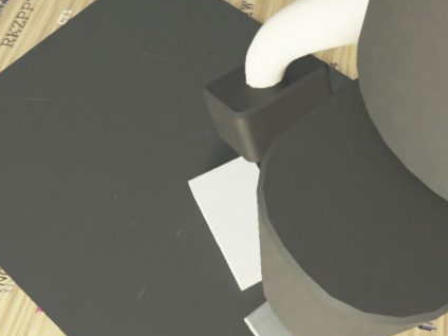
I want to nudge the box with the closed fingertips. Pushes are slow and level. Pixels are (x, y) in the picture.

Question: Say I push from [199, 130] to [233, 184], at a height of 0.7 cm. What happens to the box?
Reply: It slides along with almost no turn.
